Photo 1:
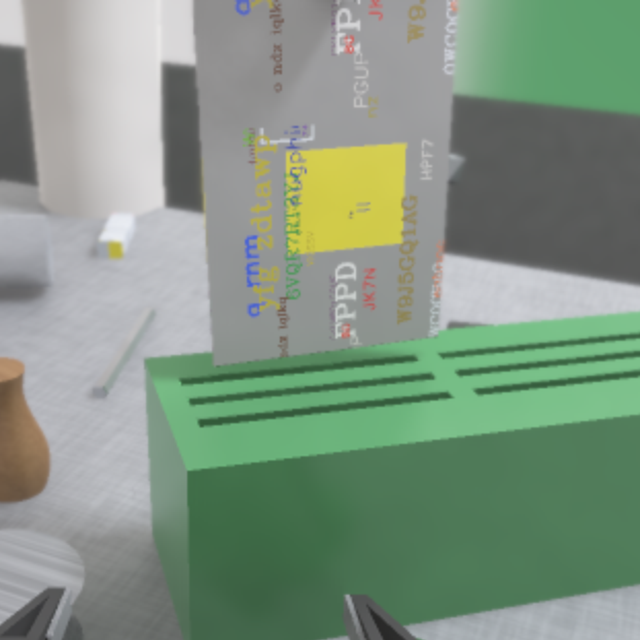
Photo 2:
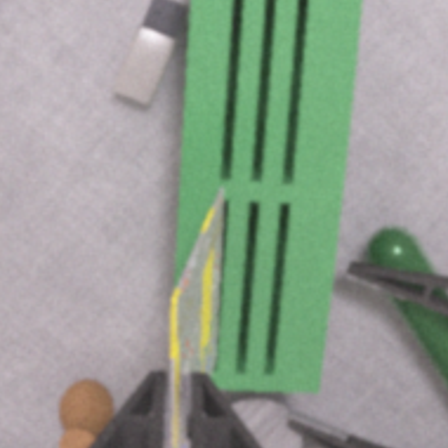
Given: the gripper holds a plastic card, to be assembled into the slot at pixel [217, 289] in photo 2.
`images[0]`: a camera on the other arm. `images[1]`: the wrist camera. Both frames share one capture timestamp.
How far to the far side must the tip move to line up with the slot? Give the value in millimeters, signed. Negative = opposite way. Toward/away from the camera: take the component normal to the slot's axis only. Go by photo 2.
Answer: +6.1
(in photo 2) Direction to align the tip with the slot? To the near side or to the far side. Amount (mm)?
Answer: 6.1 mm to the far side
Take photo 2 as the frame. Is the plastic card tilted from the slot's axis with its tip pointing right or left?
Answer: right
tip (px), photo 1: (329, 351)
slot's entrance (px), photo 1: (302, 369)
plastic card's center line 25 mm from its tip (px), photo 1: (329, 238)
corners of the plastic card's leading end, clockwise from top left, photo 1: (219, 364), (431, 336), (433, 337), (220, 366)
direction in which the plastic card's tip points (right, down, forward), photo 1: [0.03, 0.89, 0.46]
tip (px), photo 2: (218, 274)
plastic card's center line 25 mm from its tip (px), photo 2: (208, 307)
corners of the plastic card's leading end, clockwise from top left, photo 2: (220, 191), (224, 191), (216, 352), (213, 351)
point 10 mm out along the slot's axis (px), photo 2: (218, 301)
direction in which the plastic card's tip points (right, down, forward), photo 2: [0.11, -0.36, 0.93]
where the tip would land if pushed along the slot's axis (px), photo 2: (218, 270)
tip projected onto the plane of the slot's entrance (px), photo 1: (327, 366)
